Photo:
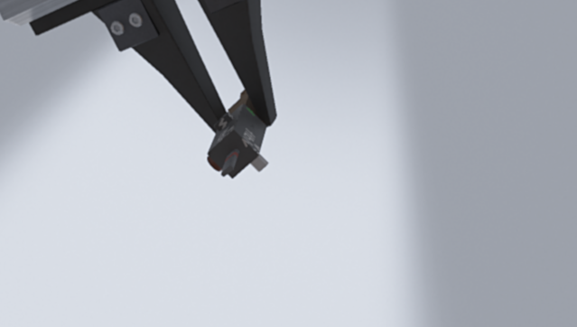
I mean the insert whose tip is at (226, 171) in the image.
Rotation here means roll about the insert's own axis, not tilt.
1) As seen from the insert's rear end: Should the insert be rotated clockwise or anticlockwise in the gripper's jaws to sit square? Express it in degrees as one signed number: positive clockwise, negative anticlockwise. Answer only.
-19

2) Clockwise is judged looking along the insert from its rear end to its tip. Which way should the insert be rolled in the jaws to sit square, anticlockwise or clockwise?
Anticlockwise
